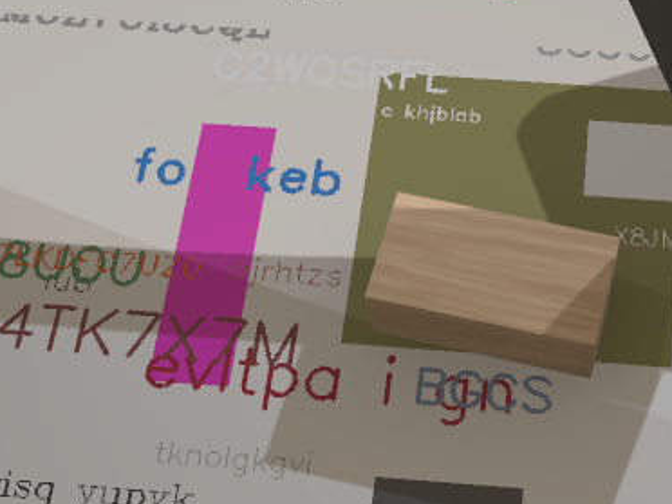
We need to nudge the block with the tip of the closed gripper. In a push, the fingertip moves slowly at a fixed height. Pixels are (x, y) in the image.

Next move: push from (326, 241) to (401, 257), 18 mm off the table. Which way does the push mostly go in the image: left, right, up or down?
right

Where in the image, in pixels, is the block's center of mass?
(494, 285)

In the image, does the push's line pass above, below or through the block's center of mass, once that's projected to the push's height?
Through it

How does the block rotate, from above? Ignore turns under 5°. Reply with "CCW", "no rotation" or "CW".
no rotation
